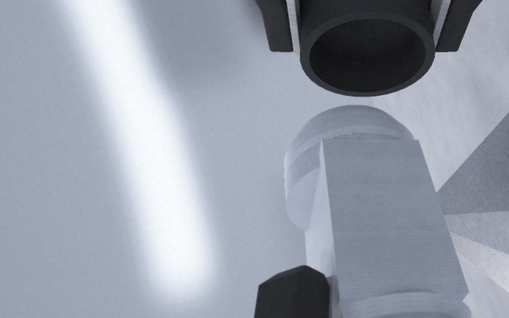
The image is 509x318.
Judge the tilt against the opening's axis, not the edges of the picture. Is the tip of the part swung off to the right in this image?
No.

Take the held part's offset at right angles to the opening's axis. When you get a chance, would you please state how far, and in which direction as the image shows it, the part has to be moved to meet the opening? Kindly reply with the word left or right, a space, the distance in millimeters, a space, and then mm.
right 5.5 mm

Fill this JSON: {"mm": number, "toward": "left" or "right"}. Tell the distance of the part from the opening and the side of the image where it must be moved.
{"mm": 5.5, "toward": "right"}

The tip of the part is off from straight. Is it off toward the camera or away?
away
